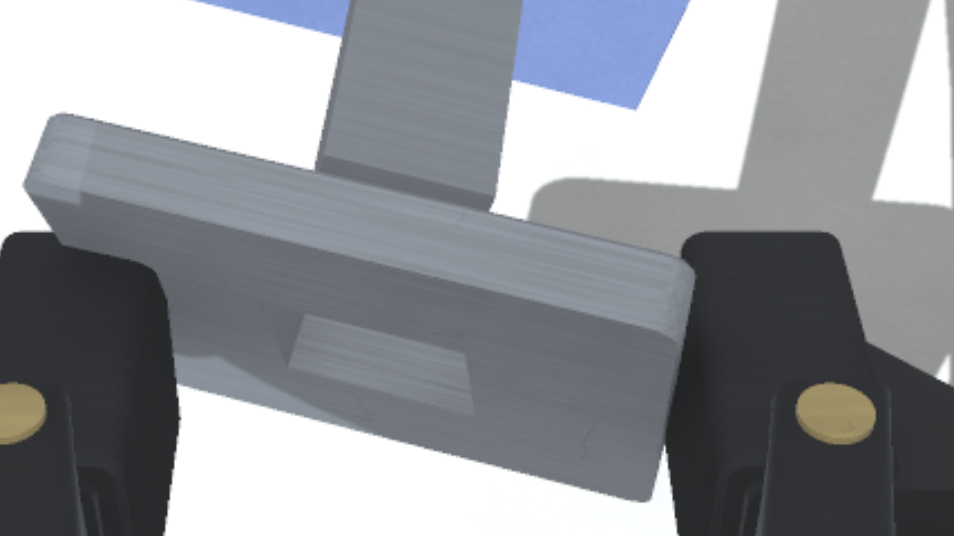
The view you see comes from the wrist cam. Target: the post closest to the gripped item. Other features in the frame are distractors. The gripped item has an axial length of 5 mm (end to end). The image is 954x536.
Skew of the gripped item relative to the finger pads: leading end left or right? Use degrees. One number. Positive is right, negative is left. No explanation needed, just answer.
16

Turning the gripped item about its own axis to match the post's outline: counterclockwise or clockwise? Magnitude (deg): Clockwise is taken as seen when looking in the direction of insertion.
clockwise, 13 degrees

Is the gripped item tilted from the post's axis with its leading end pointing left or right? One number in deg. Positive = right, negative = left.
7

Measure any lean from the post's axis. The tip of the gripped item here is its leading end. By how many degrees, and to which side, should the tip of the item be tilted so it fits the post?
7° to the left

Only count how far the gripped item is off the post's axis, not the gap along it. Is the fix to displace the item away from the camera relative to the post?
Yes

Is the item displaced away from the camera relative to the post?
No

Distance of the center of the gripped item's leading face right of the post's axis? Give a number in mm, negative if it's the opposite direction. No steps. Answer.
0.8

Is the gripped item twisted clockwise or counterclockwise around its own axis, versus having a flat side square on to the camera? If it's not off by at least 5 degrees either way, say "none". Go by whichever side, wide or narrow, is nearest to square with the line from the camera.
counterclockwise

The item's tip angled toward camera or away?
toward
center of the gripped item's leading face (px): [390, 296]
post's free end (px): [392, 226]
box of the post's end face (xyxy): [295, 154, 495, 292]
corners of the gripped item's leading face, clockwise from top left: [42, 105], [699, 258], [664, 447], [172, 323]
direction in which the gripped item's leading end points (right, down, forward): [0.27, -0.90, 0.33]
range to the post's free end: 14.1 cm
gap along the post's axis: 10.7 mm
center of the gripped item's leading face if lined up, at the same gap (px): [371, 343]
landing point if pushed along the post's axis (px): [411, 177]
